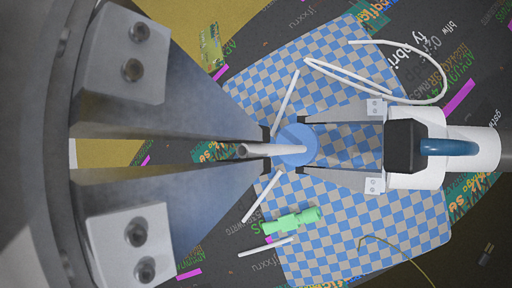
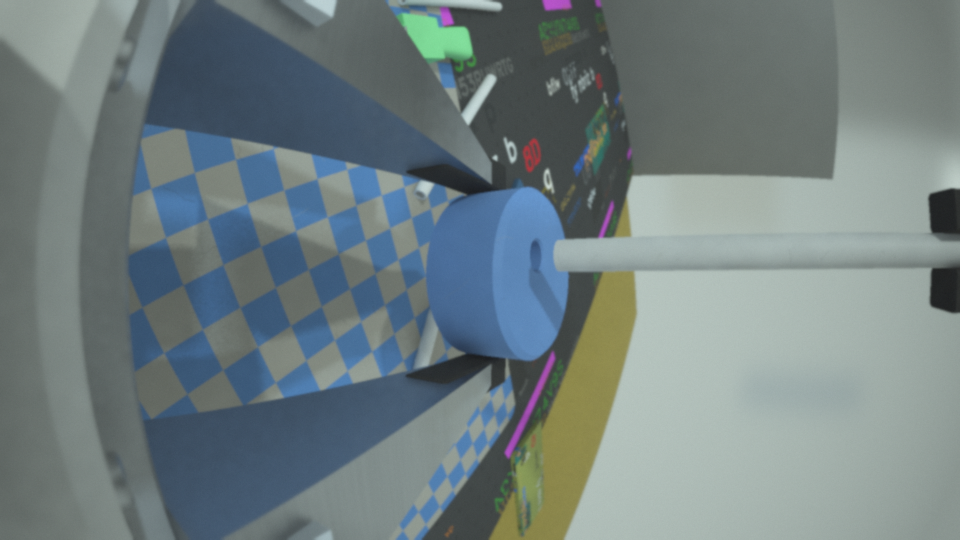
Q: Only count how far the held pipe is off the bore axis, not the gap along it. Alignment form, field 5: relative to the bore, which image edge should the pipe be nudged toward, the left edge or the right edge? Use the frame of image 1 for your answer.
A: Left edge
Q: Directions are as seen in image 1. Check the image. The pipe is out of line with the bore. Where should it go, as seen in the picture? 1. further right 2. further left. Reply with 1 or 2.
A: 2
